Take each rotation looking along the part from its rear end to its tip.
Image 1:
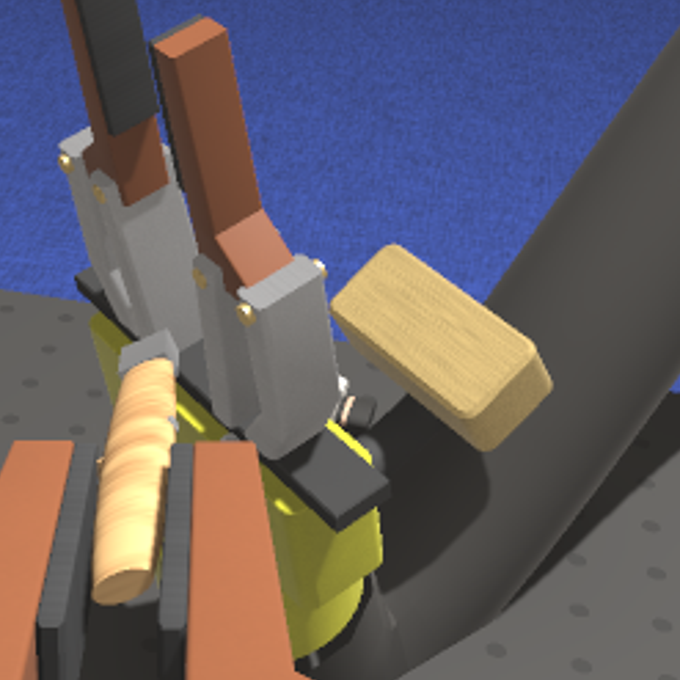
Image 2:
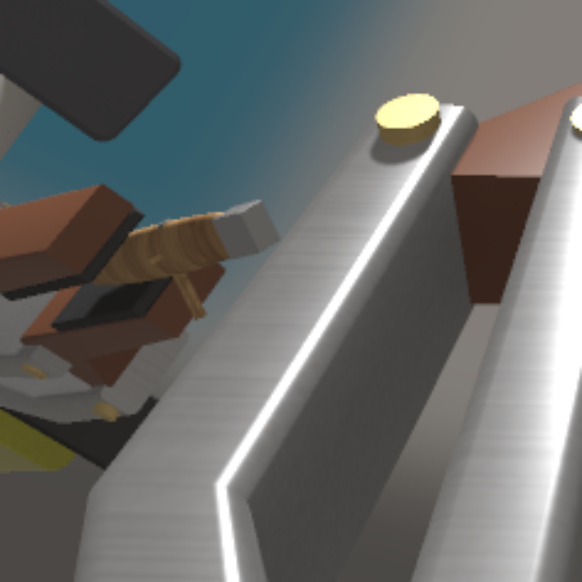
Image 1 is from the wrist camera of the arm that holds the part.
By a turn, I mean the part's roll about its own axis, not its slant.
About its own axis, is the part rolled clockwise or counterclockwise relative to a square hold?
Counterclockwise
